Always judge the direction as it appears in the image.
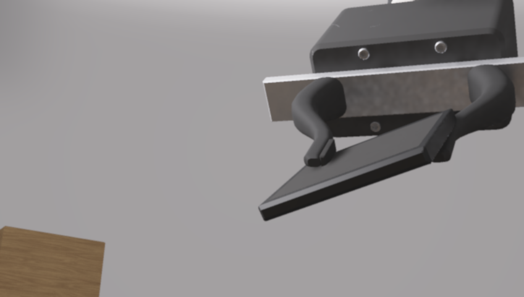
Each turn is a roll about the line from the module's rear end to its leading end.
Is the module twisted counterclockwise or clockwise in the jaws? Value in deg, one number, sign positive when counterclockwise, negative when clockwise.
+18
